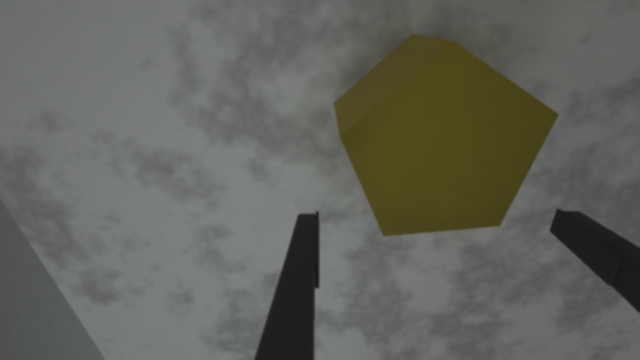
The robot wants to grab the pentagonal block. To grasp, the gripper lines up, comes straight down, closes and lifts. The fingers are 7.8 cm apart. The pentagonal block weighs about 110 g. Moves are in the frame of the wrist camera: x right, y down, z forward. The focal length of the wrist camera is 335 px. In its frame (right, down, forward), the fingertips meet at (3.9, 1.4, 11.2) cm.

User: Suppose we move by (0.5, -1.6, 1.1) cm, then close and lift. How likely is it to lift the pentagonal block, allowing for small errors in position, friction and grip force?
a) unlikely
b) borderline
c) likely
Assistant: c

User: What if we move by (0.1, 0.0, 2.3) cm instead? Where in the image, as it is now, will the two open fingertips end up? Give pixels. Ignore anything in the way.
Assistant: (321, 215) and (515, 213)
